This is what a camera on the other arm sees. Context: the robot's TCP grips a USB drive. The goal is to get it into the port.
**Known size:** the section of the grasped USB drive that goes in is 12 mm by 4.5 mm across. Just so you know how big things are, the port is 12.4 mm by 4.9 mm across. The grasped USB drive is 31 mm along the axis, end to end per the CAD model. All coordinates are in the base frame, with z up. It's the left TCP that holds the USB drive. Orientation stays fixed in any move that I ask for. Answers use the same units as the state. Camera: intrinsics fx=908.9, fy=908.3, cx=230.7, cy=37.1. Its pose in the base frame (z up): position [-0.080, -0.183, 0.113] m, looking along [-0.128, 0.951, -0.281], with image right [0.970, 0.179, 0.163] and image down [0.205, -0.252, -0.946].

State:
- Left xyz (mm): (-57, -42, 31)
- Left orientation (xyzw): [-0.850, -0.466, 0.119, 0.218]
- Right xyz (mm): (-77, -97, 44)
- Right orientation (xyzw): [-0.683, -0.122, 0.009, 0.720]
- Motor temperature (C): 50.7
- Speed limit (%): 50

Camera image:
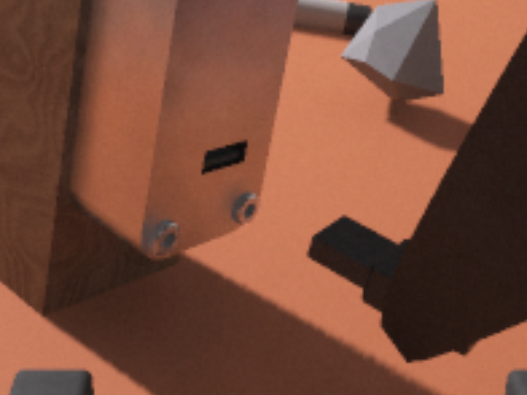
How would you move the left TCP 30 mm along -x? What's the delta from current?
(-30, 0, 0)
